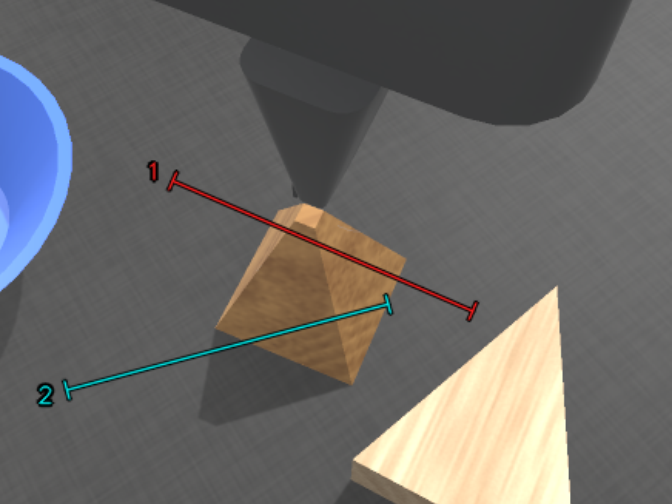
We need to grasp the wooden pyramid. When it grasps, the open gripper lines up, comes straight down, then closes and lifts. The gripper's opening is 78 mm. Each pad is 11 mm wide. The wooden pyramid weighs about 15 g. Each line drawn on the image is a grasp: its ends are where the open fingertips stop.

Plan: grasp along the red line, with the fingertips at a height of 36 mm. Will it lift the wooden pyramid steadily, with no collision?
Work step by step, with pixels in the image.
Open fingertips: (172, 180) and (472, 311)
Way in: clear.
The fingers overlap it by 7 mm from their tips.
Width at the pads: 10 mm
Once gripped, the pads press on it about 25° from head-on.
Weight: about 15 g
Center of mass: (312, 273), 1 mm horizontally from the middle of where it's gripped
The pads can hold that.
Answer: Yes
